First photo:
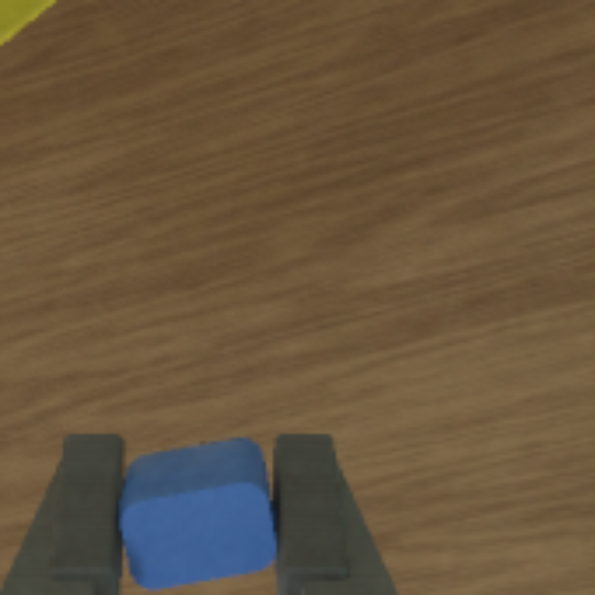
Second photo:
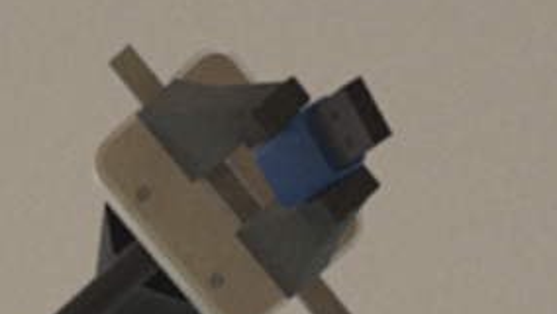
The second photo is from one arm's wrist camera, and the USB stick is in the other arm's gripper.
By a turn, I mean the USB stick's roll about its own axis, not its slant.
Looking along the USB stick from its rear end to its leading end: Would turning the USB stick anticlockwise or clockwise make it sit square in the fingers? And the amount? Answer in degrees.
11° clockwise
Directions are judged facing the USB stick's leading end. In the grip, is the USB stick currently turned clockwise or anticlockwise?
Clockwise
